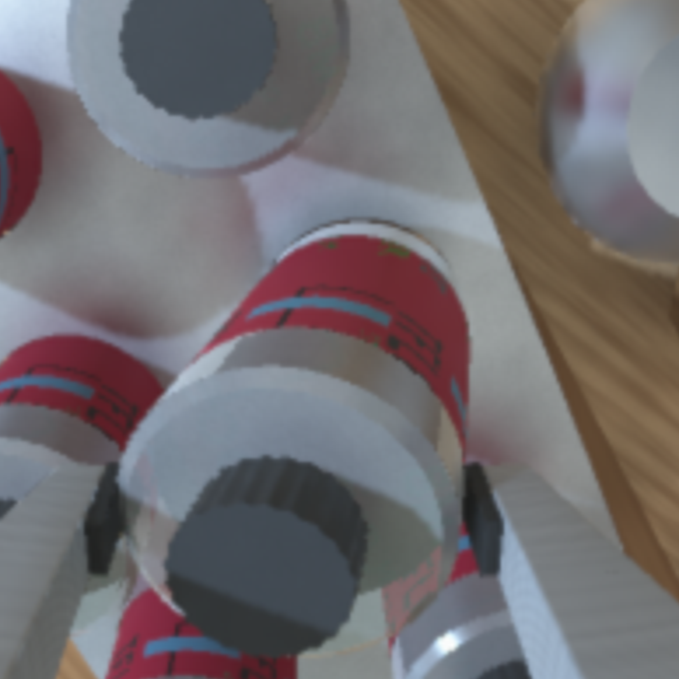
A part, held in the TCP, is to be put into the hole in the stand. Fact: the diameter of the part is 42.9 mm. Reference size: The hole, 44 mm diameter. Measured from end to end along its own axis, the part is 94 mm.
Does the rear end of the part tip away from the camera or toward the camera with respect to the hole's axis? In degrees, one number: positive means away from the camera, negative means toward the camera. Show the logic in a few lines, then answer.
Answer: Leading end at [363, 323]
50 mm back along its center line: [322, 426]
If it were straight, that would be at [385, 430]
The difference has a component of 13.9 px toward the camera
At about 5.83 px/mm, that's 13.9 / 5.83 = 2.4 mm
Its rear end leans asin(2.4 / 50) = 3° that way, so its leading end points away from the camera
So: -3
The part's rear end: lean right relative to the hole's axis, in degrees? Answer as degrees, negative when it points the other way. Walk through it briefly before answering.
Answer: Leading end at [363, 323]
50 mm back along its center line: [322, 426]
If it were straight, that would be at [385, 430]
The difference has a component of 60.7 px left
At about 6.69 px/mm, that's 60.7 / 6.69 = 9.1 mm
Its rear end leans asin(9.1 / 50) = 10° that way, so its leading end points right
So: -10
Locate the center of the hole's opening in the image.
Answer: [359, 318]
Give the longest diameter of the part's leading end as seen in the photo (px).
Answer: 194 px
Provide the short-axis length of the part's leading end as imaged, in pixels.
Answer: 179 px
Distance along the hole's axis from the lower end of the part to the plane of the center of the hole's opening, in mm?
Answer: 10.4 mm
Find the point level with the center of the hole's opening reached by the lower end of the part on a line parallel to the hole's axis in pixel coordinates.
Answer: [359, 307]
